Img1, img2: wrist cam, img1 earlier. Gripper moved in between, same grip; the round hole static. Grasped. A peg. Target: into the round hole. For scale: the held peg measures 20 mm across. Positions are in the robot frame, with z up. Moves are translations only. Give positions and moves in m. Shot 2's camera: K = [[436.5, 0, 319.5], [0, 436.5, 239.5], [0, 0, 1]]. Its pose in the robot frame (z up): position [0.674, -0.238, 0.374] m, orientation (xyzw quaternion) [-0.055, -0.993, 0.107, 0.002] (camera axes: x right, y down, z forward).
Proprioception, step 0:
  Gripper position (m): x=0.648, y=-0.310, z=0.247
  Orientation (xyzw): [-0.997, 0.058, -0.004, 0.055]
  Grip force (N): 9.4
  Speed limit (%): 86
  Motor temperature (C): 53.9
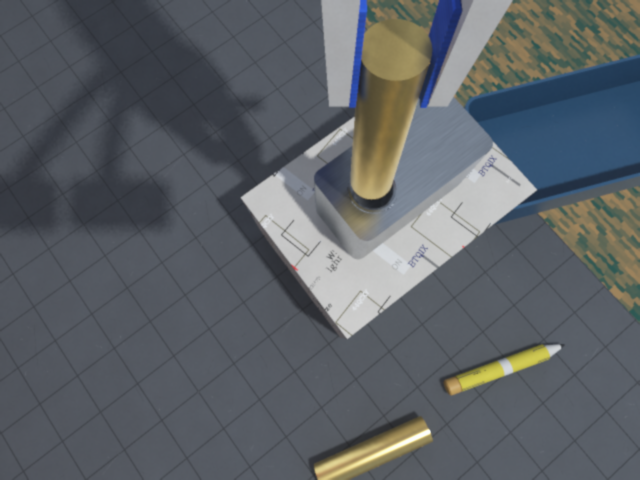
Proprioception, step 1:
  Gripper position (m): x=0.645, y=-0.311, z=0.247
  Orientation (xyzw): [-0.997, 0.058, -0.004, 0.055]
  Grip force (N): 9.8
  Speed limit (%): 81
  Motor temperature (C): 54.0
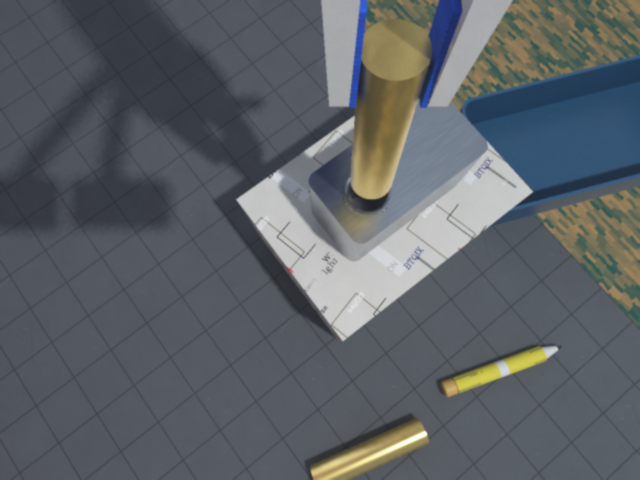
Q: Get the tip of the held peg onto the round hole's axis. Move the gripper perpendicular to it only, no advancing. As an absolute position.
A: x=0.645, y=-0.311, z=0.247
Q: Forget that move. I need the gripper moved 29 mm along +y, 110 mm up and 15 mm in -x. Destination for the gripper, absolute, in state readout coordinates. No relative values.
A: x=0.630, y=-0.282, z=0.357
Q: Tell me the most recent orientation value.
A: [-0.997, 0.058, -0.004, 0.055]
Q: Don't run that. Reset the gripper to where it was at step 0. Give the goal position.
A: x=0.648, y=-0.310, z=0.247
